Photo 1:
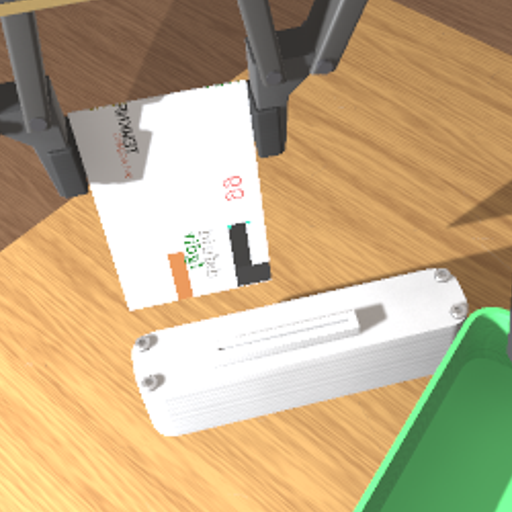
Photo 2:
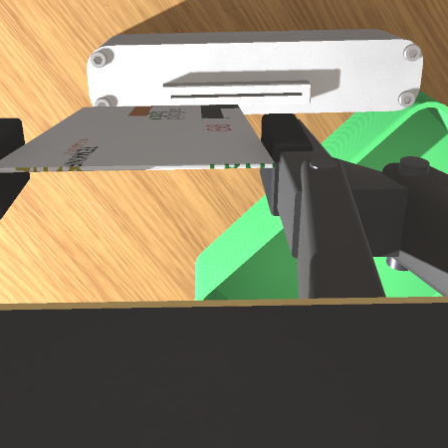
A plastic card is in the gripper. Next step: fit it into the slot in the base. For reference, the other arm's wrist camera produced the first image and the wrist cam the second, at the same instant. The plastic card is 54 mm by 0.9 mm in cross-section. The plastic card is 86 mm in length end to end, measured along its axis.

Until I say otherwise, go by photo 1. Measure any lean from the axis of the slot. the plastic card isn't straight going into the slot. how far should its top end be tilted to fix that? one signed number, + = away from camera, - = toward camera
-7°
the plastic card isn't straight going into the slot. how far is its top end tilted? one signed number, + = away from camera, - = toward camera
+7°
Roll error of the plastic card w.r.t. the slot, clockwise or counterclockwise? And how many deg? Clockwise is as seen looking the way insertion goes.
0 degrees
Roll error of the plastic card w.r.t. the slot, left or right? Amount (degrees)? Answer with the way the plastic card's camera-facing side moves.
0 degrees
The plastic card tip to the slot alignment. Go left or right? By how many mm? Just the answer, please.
right, 29.2 mm
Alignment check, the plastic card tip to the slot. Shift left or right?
right
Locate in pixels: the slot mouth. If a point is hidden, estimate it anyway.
(284, 334)
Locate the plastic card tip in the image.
(201, 294)
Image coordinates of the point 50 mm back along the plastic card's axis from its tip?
(178, 190)
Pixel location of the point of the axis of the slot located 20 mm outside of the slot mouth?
(281, 305)
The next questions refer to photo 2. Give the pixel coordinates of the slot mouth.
(236, 95)
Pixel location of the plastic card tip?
(160, 106)
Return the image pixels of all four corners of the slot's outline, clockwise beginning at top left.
(173, 95), (299, 92), (299, 95), (173, 98)
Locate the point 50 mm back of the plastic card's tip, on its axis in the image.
(148, 132)
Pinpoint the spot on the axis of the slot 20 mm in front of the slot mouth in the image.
(240, 108)
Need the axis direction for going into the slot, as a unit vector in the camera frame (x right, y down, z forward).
[-0.01, -0.33, 0.94]
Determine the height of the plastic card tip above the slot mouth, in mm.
32.0 mm
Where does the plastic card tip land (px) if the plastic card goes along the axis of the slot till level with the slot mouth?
(166, 86)
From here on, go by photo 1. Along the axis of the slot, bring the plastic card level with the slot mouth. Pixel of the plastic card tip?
(212, 341)
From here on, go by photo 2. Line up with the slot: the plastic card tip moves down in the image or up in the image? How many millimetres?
down, 3.9 mm
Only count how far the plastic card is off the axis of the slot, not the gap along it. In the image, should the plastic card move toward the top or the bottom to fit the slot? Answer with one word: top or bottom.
bottom
